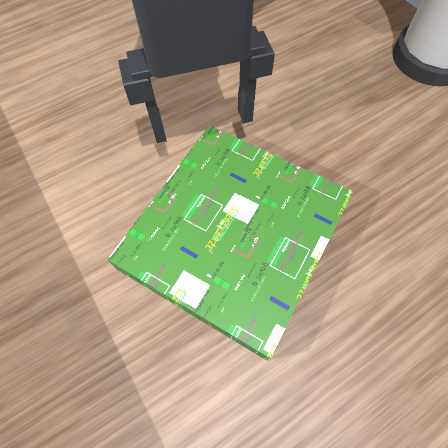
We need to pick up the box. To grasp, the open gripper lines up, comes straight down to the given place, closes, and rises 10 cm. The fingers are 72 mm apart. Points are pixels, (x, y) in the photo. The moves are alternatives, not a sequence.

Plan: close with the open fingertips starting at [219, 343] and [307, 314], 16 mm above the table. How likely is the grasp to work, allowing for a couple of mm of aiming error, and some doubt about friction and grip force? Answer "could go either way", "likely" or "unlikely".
unlikely

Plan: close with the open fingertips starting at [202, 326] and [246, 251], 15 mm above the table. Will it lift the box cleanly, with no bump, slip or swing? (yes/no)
no
